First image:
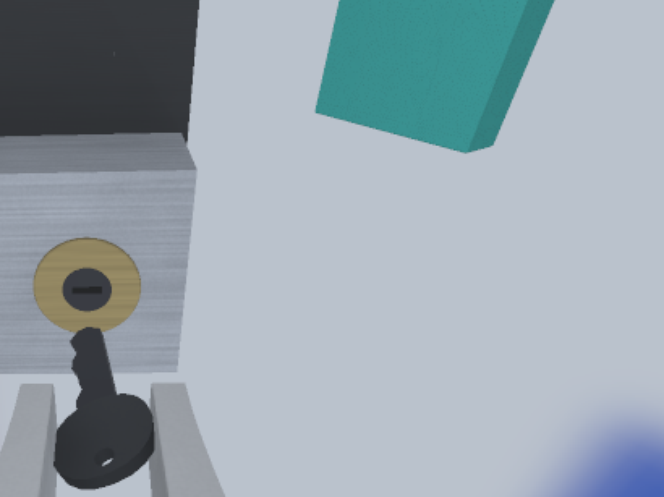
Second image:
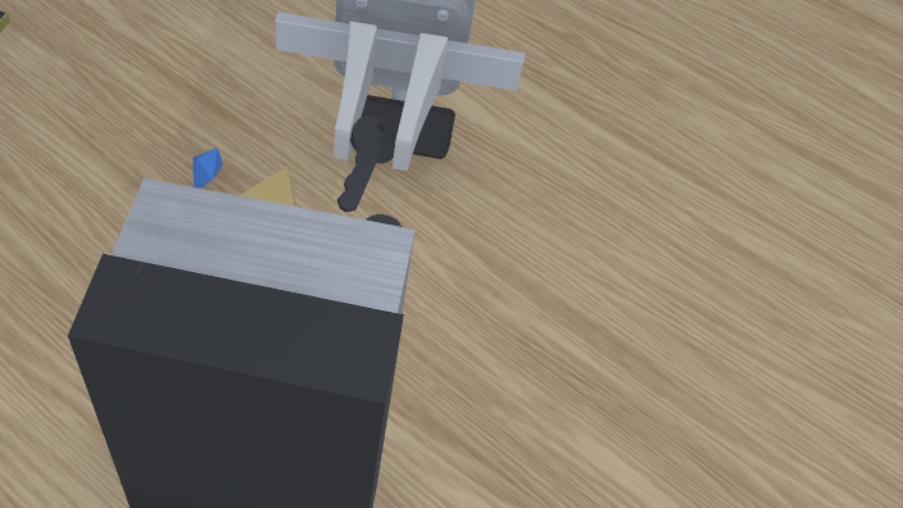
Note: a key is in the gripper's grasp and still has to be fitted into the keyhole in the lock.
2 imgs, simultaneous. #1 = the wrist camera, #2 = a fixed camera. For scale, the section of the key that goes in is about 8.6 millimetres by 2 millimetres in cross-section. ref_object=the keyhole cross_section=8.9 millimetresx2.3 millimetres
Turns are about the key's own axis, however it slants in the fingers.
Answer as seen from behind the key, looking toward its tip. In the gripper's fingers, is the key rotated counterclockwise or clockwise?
Counterclockwise
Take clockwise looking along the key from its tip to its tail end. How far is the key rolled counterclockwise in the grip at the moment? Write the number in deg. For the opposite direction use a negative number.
-23.2
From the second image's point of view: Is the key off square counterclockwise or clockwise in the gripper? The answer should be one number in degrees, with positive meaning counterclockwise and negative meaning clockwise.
-23.2
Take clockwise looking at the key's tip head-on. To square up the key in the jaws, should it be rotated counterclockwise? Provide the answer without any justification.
Yes
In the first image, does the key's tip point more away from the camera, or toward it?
Away
